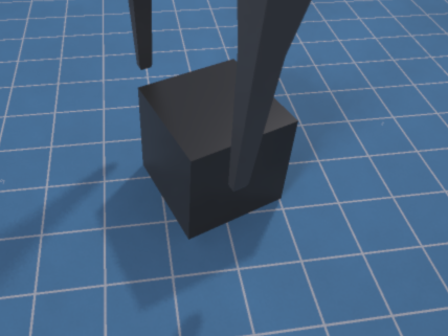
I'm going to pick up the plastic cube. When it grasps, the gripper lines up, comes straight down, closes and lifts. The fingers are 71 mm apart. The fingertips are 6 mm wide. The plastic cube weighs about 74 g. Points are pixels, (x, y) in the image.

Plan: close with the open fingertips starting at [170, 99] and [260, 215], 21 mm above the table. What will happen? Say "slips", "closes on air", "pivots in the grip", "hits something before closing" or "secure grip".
secure grip
